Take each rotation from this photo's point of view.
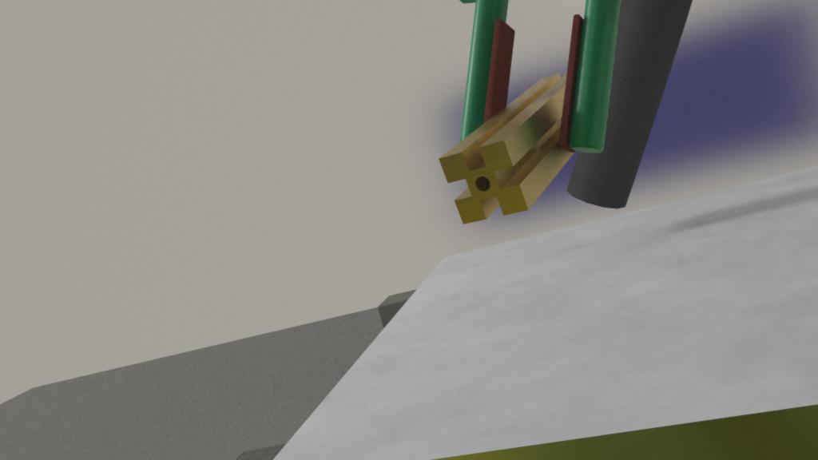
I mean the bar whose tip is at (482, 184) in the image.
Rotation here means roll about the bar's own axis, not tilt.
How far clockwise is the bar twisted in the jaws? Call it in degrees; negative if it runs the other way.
-16.2
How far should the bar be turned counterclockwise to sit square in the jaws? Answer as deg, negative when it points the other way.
-16.2
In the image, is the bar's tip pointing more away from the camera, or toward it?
toward
